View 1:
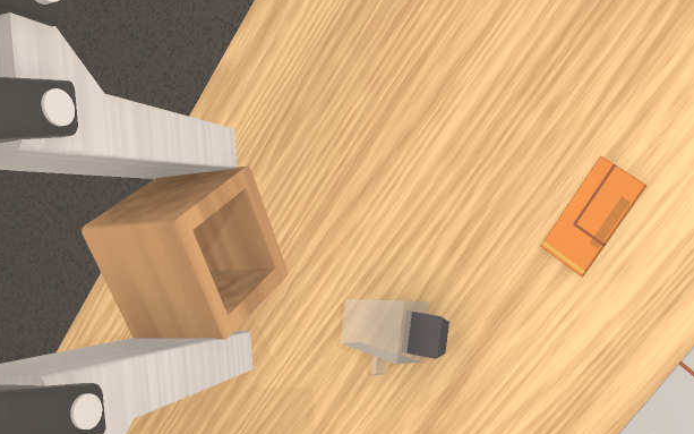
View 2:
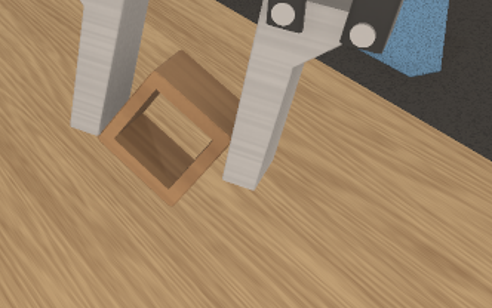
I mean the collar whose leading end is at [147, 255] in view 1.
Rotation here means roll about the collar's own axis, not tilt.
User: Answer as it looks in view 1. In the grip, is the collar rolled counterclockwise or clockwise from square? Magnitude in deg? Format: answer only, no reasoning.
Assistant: 26.3° counterclockwise
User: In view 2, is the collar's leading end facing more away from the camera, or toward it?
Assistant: Toward
